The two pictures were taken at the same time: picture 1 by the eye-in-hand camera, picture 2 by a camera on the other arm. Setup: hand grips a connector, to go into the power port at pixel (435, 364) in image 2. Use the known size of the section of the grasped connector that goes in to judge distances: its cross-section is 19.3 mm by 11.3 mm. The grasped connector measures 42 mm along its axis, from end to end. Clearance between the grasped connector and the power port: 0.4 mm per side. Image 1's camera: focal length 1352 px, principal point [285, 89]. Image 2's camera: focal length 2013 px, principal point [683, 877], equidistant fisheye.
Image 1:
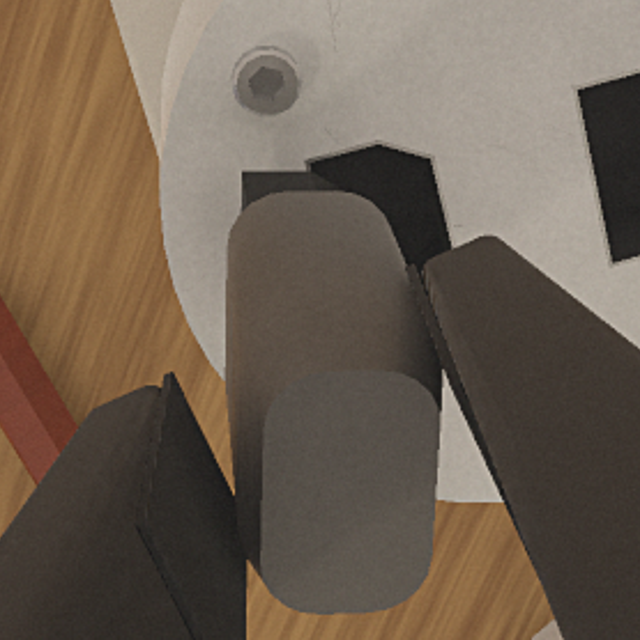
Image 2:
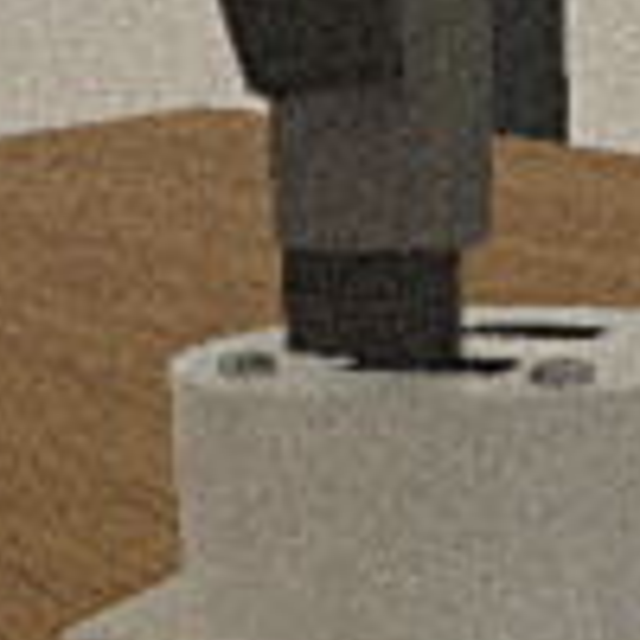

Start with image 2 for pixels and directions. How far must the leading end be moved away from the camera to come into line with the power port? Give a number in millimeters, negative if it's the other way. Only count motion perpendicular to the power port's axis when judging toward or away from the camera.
8.3
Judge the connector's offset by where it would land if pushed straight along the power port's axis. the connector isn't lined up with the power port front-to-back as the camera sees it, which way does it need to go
back, away from the camera
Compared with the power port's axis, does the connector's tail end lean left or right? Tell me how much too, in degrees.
0°
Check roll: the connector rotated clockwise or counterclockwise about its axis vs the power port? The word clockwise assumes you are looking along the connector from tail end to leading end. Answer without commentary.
Clockwise
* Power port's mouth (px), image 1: [389, 234]
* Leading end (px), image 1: [295, 258]
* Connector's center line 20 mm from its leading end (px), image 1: [317, 352]
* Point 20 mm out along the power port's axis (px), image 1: [424, 321]
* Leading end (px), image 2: [384, 352]
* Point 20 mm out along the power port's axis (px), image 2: [431, 189]
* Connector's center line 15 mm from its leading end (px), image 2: [380, 216]
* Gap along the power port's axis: 2.8 mm
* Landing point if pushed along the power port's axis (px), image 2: [385, 378]
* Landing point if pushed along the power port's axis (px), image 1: [293, 247]
